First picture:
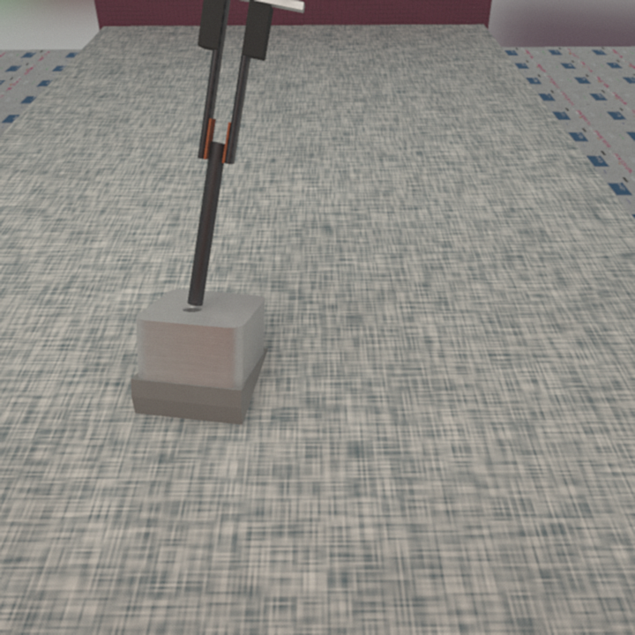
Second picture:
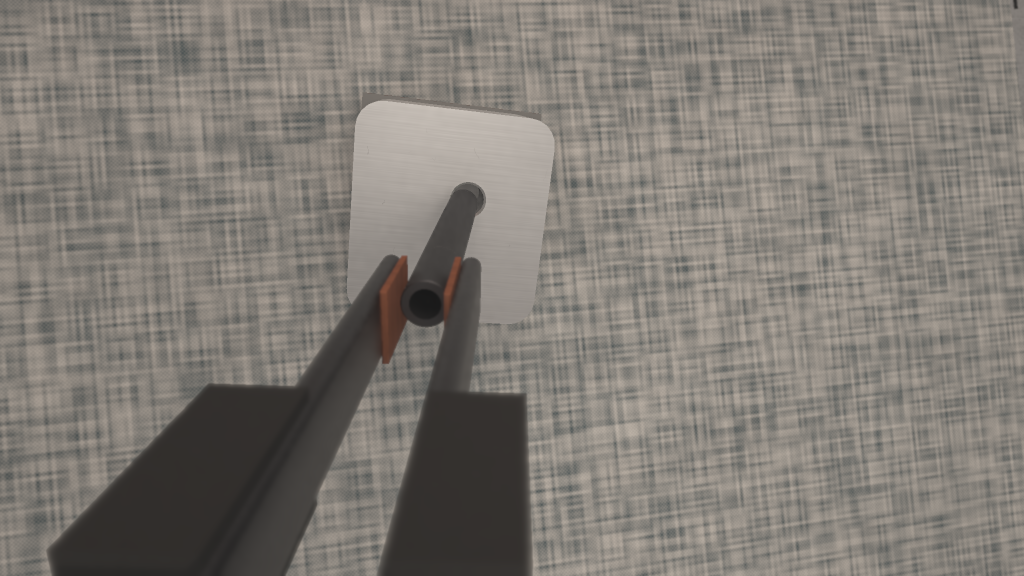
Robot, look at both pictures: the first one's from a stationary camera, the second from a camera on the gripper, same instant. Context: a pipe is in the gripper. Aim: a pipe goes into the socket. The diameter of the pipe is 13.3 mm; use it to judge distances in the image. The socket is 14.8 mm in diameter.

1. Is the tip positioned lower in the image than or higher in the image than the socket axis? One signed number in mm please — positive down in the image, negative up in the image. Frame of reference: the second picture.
0.8
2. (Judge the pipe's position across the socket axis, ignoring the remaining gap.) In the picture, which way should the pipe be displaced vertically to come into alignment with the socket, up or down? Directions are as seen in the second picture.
Up
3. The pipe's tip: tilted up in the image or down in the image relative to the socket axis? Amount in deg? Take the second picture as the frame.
Up, 2 degrees
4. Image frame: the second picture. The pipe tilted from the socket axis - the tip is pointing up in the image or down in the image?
Up
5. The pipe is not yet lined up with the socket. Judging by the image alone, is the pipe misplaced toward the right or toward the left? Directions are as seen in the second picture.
Toward the left
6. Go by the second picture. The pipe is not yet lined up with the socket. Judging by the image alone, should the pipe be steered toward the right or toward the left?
Toward the right
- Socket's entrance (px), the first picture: [191, 309]
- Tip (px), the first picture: [195, 303]
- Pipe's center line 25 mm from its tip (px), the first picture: [199, 275]
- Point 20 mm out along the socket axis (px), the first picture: [191, 286]
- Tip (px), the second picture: [463, 203]
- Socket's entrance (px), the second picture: [468, 200]
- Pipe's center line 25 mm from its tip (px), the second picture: [459, 215]
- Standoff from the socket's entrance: 4.9 mm
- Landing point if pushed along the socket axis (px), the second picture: [462, 201]
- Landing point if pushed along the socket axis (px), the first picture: [195, 309]
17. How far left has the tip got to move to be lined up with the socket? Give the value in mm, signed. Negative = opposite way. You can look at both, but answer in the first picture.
2.7
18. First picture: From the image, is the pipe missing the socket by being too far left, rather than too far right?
No
